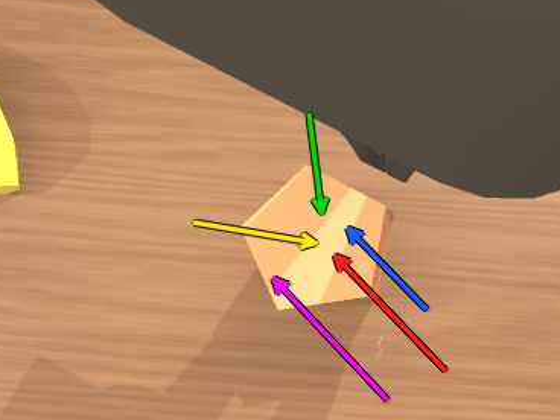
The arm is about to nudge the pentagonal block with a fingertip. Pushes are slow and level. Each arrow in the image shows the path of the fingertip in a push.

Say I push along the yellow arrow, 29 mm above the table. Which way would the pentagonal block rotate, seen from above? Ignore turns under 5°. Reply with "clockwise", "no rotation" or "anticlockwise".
no rotation
